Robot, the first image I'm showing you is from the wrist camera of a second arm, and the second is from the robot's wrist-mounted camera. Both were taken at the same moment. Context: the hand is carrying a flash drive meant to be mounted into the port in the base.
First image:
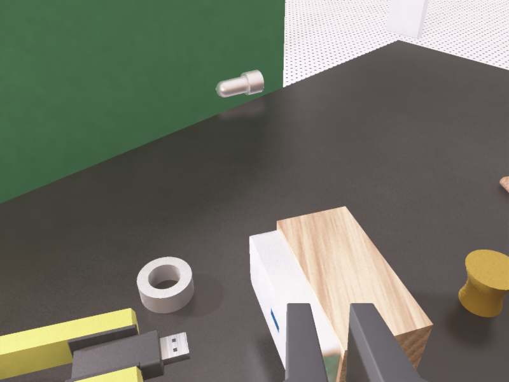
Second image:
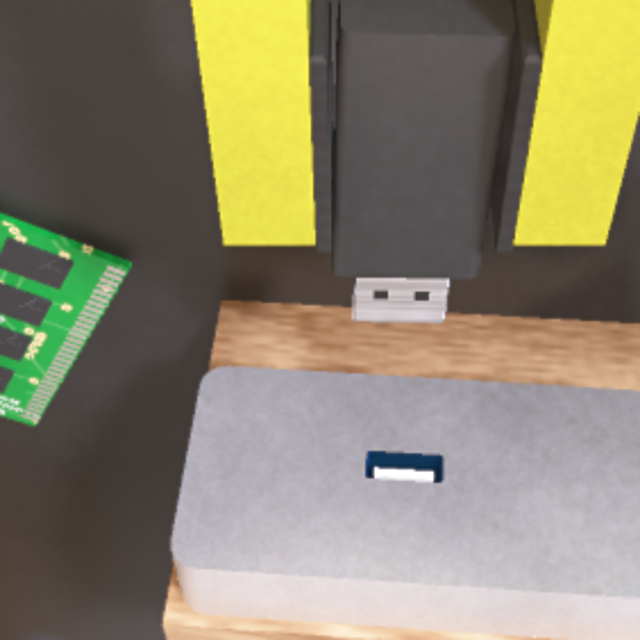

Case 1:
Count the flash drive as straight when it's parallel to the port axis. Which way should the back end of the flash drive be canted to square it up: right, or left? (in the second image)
It should be canted left.

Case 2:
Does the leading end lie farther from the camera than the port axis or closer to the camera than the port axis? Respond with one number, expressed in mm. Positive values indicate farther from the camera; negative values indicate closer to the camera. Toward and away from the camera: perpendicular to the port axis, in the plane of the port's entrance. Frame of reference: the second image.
-2

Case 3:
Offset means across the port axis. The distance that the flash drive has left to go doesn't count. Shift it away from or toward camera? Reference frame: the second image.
Away

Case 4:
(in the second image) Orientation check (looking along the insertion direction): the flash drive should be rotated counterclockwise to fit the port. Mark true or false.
False

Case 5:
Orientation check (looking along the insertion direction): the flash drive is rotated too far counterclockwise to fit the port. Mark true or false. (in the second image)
True

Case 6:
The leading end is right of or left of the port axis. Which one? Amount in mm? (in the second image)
left, 2 mm

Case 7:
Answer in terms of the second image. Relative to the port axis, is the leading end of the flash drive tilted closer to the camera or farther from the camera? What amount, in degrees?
closer, 1.2°

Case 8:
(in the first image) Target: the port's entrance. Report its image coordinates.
[274, 320]

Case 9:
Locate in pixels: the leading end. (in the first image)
[187, 345]

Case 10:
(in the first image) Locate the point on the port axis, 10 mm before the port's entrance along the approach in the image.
[254, 325]

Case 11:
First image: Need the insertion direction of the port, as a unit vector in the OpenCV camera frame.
[0.96, -0.19, 0.22]

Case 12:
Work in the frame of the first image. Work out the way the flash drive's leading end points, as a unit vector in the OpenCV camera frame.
[0.96, -0.19, 0.19]

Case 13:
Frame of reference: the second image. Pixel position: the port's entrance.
[404, 466]

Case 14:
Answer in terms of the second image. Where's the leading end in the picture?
[398, 310]

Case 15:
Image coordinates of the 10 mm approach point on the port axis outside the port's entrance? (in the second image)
[406, 432]

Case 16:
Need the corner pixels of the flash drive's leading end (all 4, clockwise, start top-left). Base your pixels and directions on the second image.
[353, 296], [442, 298], [443, 324], [353, 322]

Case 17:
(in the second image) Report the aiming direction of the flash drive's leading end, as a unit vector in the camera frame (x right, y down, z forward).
[-0.03, 0.66, 0.75]

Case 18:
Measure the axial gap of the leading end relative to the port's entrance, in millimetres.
43 mm

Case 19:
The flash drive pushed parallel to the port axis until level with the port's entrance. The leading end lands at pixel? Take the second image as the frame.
[390, 476]

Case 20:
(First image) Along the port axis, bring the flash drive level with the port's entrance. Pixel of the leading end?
[276, 321]

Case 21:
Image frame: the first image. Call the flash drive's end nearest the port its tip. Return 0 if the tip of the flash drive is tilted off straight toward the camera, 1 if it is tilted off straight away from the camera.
0

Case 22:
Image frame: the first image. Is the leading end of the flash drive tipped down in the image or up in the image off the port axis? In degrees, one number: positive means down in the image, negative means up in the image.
0.6

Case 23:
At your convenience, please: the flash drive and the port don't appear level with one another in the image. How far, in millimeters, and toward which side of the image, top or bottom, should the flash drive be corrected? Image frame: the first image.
Toward the top, 1 mm

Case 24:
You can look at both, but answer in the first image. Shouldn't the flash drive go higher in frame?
Yes
